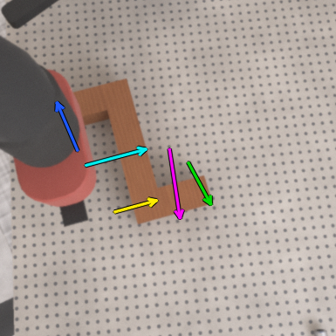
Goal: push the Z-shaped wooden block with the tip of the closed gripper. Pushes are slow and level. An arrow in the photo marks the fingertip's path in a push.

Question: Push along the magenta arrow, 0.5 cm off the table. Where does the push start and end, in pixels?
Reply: From (169, 149) to (180, 217)

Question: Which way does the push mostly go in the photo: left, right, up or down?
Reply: down

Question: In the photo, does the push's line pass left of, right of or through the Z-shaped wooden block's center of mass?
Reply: Right of it

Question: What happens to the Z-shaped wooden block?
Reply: It slides, and turns clockwise by about 10° (seen from above).
